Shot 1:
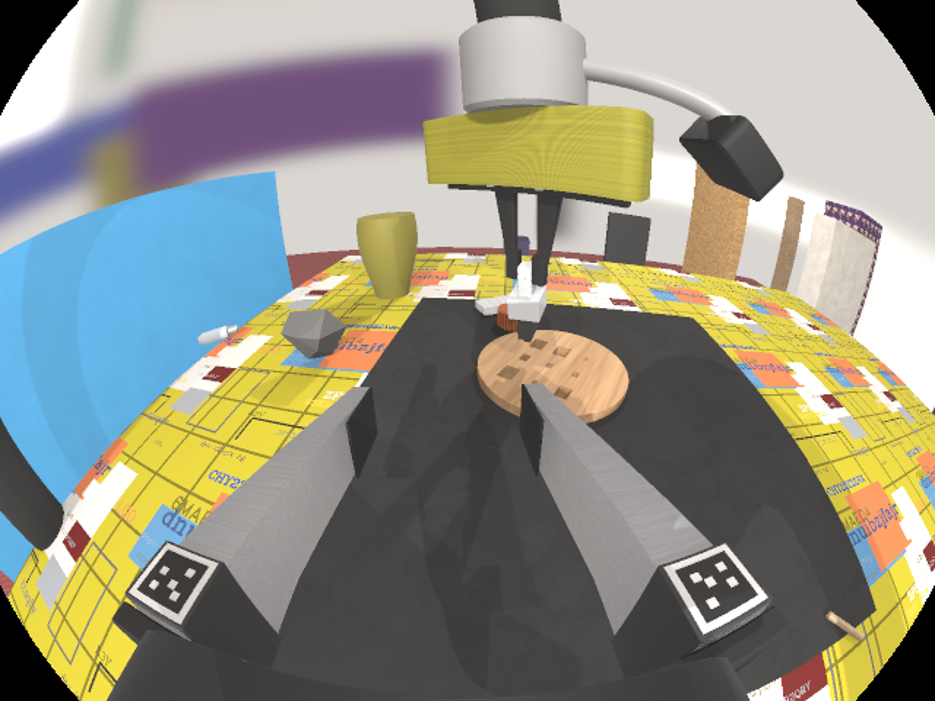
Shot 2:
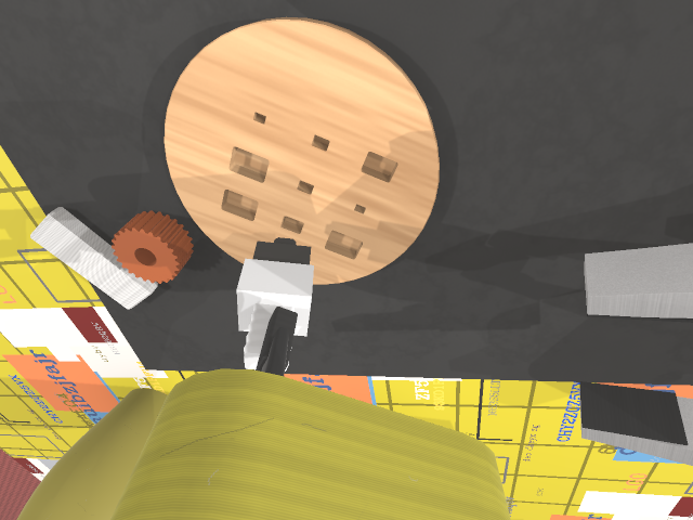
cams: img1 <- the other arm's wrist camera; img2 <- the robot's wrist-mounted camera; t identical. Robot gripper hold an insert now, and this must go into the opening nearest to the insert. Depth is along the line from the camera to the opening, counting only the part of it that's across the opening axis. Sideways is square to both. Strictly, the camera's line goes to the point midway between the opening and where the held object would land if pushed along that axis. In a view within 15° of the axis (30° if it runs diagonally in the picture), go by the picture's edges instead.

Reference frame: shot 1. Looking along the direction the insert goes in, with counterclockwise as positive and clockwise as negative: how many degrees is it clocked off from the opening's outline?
12°
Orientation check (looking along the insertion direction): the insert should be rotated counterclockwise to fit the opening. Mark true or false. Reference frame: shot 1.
False
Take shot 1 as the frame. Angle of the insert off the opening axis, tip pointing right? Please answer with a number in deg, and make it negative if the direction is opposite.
5
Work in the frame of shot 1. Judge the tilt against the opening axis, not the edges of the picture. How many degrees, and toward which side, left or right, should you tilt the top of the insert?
5 degrees, right
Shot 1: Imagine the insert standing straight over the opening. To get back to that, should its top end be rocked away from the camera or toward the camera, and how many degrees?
Away from the camera, 8 degrees.
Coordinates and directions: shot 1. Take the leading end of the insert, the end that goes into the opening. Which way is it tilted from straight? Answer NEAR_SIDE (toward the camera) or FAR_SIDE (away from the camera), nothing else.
FAR_SIDE
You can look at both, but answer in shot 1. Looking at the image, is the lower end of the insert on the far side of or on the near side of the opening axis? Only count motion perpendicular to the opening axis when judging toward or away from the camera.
near side
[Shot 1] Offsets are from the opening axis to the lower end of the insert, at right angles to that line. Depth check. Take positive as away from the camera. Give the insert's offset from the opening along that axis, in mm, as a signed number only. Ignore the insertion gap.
-1.2
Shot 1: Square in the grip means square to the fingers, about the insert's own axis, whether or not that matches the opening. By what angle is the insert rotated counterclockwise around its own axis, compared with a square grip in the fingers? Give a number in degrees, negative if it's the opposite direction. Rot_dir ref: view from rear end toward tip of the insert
17
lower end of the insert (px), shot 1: [528, 339]
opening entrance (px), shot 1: [524, 357]
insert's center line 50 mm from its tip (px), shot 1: [526, 280]
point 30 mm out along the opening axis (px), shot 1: [527, 323]
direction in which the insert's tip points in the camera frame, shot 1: [0.12, 0.79, 0.59]
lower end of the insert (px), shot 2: [285, 242]
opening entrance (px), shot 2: [292, 225]
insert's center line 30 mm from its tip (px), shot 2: [277, 291]
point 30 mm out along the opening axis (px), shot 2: [275, 263]
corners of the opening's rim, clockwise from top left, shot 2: [284, 216], [304, 223], [299, 234], [281, 227]
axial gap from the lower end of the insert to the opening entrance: 16.9 mm
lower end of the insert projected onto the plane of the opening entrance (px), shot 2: [294, 222]
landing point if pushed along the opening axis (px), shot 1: [526, 358]
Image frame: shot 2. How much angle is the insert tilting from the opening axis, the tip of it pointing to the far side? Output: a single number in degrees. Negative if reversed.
-1
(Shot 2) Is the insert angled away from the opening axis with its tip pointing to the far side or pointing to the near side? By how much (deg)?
near side, 1 degree
